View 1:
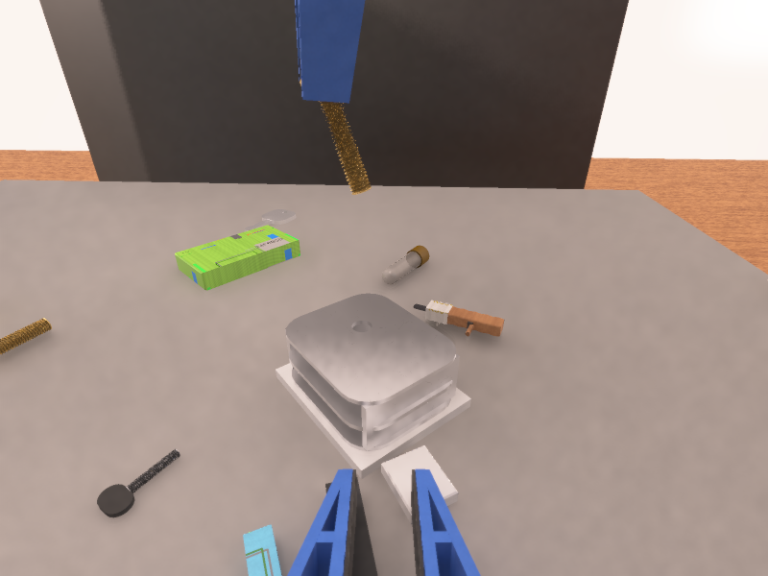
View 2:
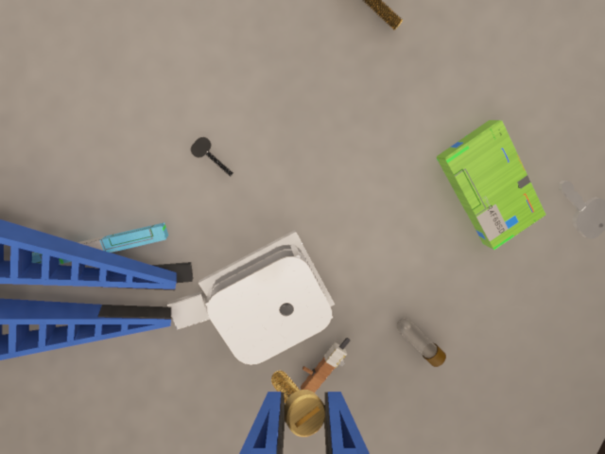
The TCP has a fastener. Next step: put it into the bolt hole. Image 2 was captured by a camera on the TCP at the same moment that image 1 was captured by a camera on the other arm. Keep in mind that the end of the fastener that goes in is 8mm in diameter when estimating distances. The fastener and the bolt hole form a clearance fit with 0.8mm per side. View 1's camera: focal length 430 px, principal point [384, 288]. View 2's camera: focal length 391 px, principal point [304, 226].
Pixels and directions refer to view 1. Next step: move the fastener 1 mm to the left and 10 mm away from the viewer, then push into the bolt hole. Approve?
Not yet. Tilt the fastener's tail end 18° to the right and 8° toward the viewer, pivoting on its tip. Then make that move, and push it straight in.
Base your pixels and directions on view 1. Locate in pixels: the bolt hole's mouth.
[361, 326]
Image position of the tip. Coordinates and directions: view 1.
[361, 191]
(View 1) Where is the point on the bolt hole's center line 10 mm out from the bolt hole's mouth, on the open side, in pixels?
[361, 308]
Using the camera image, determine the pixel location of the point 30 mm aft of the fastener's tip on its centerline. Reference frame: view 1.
[332, 108]
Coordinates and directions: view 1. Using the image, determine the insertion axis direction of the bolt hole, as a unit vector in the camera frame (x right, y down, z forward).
[0.00, 0.87, 0.50]
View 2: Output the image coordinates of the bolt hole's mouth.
[286, 309]
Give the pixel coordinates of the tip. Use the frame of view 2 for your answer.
[279, 378]
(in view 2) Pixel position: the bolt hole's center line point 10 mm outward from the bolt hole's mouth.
[288, 317]
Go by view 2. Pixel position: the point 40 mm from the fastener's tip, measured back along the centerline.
[305, 414]
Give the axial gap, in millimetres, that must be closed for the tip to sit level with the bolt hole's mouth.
68 mm
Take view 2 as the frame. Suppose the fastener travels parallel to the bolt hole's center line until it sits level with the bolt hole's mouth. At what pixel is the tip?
[270, 310]
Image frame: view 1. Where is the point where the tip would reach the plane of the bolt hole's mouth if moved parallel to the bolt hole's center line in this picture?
[365, 338]
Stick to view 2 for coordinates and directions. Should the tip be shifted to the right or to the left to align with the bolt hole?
Right
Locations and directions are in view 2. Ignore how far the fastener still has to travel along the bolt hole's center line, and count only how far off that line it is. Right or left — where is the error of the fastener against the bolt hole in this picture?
Left
